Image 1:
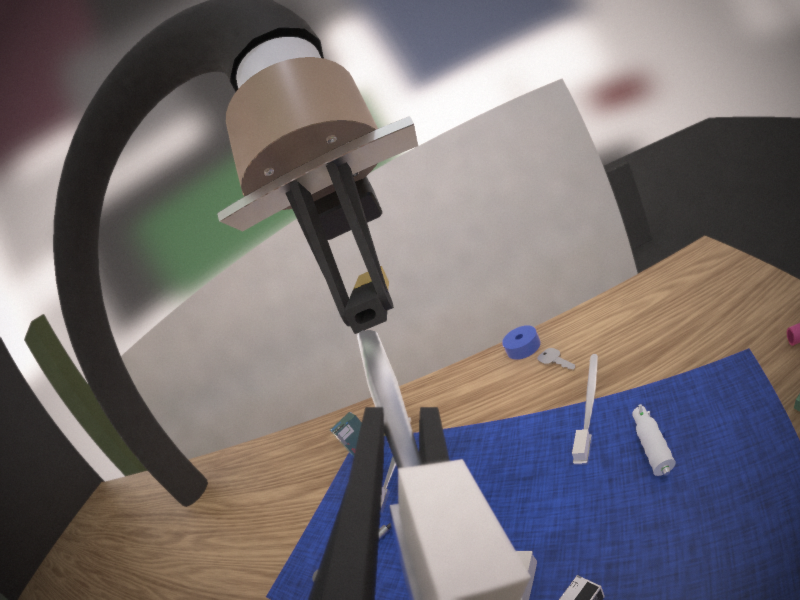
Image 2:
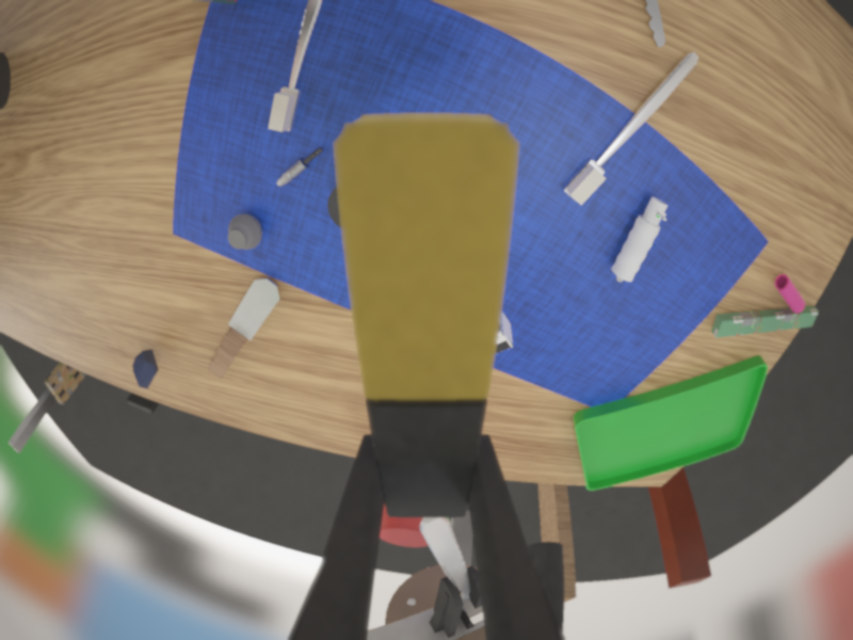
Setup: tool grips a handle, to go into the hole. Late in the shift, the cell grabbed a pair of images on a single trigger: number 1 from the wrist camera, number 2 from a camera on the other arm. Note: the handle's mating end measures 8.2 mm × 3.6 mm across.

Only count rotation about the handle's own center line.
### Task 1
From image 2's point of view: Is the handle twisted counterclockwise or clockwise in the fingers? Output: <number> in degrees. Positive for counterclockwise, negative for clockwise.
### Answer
-1
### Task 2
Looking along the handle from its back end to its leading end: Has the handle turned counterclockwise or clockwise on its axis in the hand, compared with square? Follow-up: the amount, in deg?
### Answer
1° counterclockwise
